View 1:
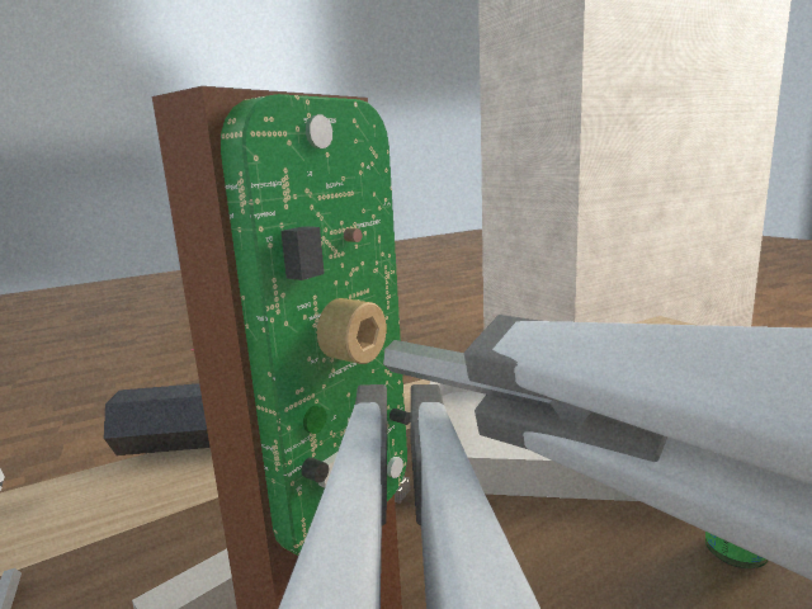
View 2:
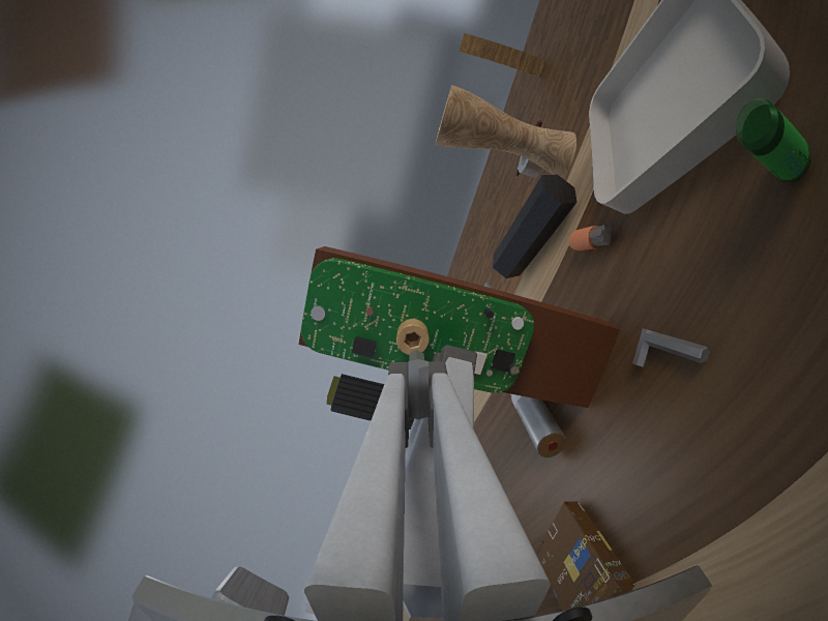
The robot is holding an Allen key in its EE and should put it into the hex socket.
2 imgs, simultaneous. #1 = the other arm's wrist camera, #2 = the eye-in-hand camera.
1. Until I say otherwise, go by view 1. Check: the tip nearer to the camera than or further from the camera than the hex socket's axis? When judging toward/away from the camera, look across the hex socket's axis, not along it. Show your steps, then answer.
View 1: tip at (391, 355), hex socket at (368, 333)
View 2: tip at (416, 357), hex socket at (412, 340)
Let g be the gap along the axis, d the offset away from view 1's camera, and s the offset downward in view 1
s ≈ 4.0 mm
In view 1 it looks 6.2 mm out along the axis: 0.78 g + 0.62 d - 0.01 s = 6.2
In view 2 it looks 7.4 mm out along the axis: 0.33 g - 0.72 d + 0.6 s = 7.4
Solving: g = 9.9 mm, d = -2.4 mm
Final answer: nearer
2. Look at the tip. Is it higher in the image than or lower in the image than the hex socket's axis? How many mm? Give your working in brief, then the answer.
Tip at (391, 355), hex socket at (368, 333)
Gap along the axis ≈ 9.9 mm
Pushed straight in, it lands at (358, 348)
Its miss has a component of 16.4 px toward the bottom of the picture
Scale that way ≈ 4.12 px/mm
Offset = 16.4 / 4.12 = 4.0 mm
Final answer: 4.0 mm lower
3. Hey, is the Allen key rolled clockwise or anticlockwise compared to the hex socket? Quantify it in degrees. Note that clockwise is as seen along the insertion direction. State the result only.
15 deg anticlockwise
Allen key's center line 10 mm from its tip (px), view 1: (427, 363)
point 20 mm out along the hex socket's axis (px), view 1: (436, 346)
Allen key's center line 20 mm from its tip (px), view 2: (417, 375)
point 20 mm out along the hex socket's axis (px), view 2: (413, 356)
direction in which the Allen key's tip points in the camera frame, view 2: [-0.01, -0.25, 0.97]
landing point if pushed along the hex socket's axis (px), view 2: (416, 349)
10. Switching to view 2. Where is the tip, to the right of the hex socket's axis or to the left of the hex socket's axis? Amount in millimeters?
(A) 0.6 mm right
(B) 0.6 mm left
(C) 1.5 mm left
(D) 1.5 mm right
D
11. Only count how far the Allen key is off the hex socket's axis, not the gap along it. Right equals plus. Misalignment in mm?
1.5 mm
